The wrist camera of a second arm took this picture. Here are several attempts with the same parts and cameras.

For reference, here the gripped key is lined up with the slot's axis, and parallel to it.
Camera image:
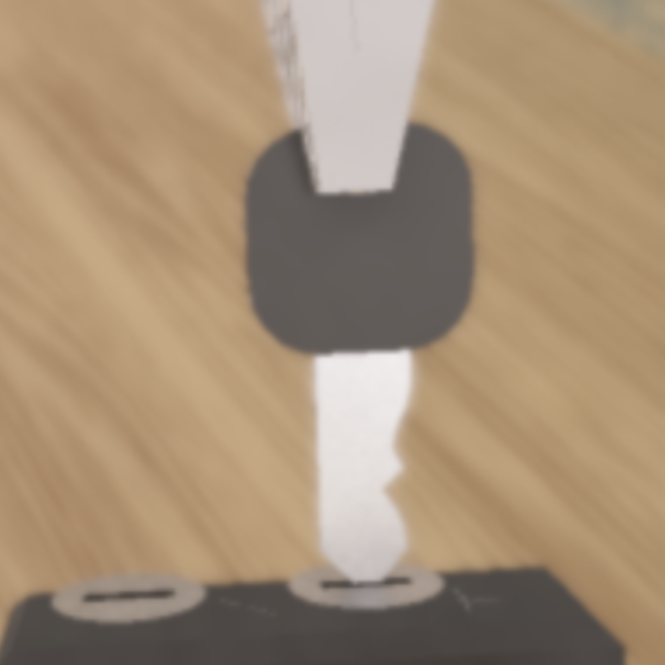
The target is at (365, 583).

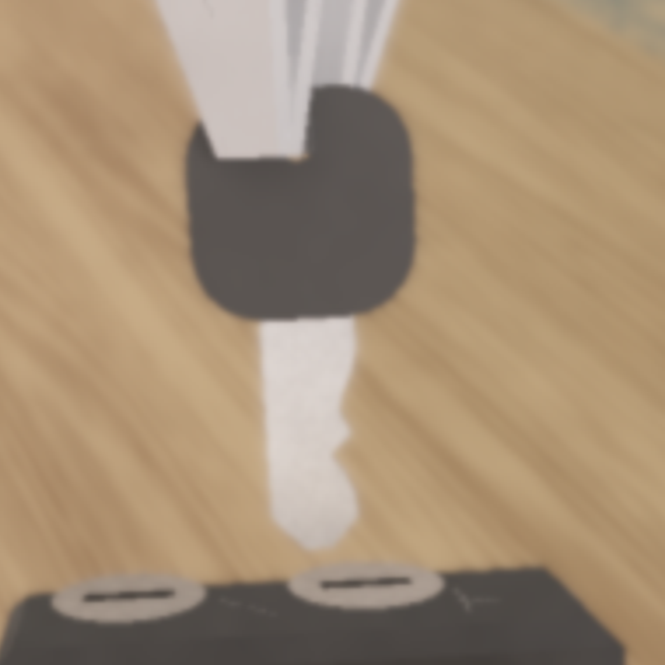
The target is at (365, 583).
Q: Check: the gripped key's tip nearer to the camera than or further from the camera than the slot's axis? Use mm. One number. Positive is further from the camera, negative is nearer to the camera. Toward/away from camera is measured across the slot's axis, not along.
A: 0.1
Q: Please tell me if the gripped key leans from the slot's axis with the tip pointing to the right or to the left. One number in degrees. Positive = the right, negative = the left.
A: 1
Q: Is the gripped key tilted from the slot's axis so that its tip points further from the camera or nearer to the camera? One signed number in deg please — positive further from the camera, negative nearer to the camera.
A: 0
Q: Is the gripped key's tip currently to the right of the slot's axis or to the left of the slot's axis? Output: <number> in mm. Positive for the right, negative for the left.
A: -4.2
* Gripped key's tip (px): (319, 545)
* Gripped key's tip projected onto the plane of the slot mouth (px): (320, 583)

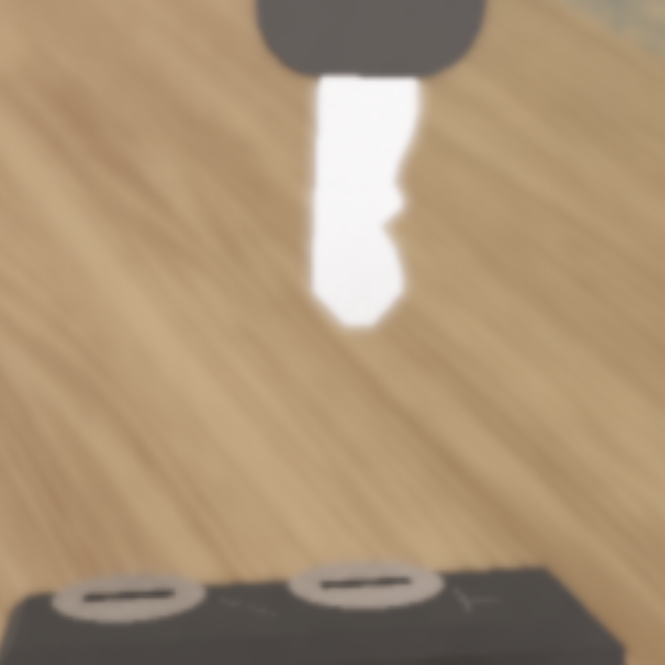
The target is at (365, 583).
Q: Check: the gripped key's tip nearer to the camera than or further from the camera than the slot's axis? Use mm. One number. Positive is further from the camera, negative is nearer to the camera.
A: 2.3
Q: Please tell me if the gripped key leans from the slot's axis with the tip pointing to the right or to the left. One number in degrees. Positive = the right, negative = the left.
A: -4
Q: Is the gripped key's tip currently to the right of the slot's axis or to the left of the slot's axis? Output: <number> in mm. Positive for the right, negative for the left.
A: -0.4
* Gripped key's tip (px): (356, 321)
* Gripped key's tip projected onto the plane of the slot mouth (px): (361, 576)

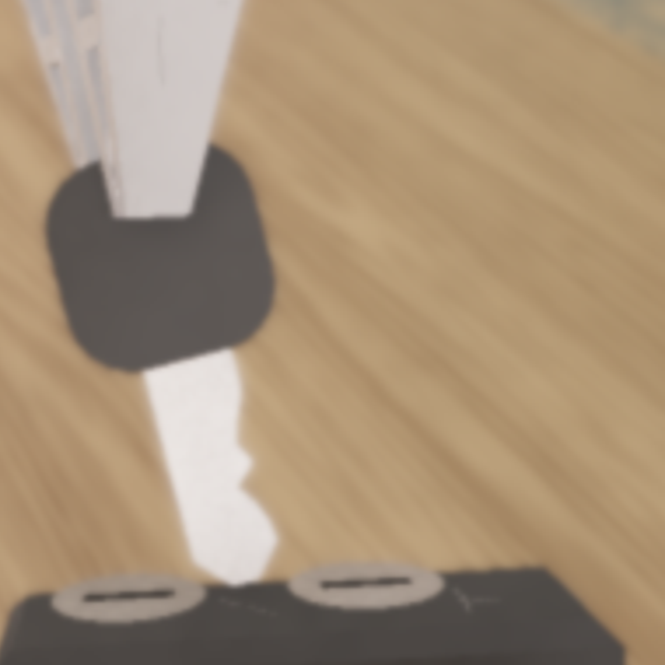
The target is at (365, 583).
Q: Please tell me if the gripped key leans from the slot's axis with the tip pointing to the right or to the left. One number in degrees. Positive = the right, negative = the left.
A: 13
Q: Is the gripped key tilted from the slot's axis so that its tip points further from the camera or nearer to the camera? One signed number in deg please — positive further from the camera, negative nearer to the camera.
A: -10
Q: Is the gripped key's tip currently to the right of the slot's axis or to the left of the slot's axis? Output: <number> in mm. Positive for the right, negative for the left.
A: -11.2
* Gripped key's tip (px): (245, 580)
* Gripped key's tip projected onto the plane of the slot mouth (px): (246, 586)

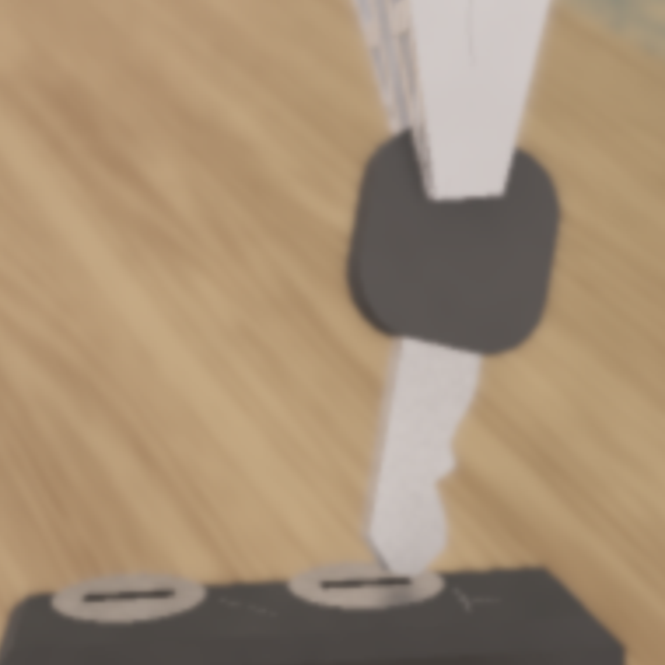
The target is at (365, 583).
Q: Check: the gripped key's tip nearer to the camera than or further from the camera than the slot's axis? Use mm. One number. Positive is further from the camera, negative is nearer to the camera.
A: -0.7
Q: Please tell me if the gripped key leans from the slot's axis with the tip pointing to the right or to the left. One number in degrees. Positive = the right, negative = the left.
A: -11
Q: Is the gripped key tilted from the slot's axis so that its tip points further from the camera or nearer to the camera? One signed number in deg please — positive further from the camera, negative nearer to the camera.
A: -16
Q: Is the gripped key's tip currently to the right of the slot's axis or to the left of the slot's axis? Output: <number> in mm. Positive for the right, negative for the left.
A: 3.1
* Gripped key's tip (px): (398, 572)
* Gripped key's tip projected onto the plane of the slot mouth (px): (398, 585)

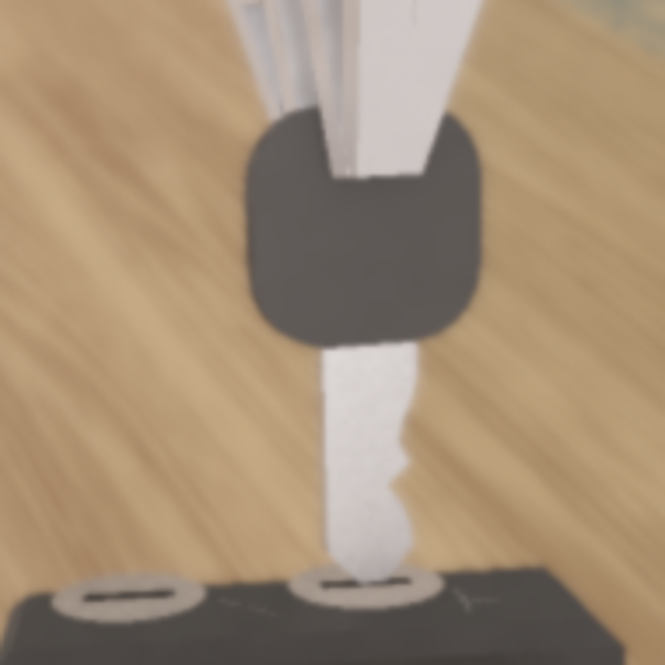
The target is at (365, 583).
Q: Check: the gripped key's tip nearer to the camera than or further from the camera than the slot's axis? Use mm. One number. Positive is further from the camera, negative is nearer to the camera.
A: -4.5
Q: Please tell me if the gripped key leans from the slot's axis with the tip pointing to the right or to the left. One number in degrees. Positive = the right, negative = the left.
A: 0
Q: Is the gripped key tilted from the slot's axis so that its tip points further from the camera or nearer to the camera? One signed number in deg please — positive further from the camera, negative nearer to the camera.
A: 2
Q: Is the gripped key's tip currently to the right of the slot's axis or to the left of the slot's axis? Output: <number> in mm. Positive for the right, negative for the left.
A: 0.4
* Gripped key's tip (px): (369, 577)
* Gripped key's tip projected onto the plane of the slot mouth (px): (370, 598)

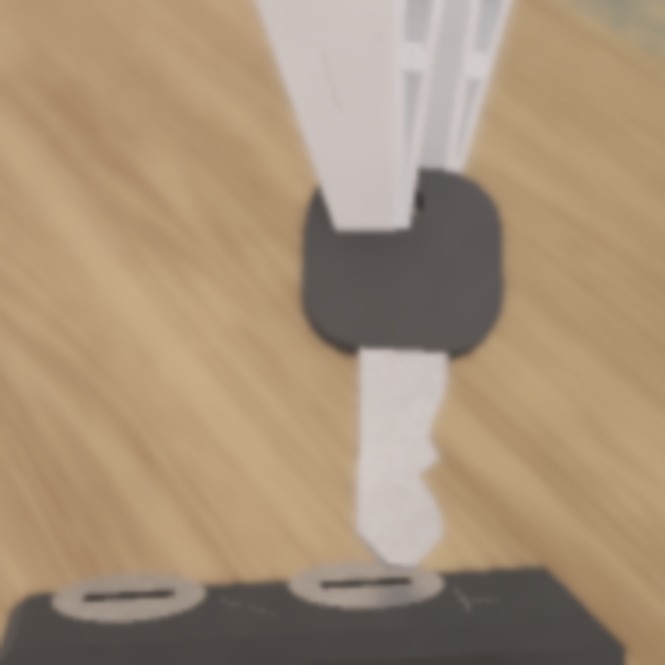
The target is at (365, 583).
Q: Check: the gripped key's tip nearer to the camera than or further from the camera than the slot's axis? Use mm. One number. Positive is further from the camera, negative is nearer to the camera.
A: 0.6
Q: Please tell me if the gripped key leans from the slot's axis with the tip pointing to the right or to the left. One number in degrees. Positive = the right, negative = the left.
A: -1
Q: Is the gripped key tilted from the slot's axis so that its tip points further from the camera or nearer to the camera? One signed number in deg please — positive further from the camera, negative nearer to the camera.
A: -30
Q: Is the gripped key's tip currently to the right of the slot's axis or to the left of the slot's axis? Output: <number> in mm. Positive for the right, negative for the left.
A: 3.3
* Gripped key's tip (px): (400, 567)
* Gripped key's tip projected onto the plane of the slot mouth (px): (401, 581)
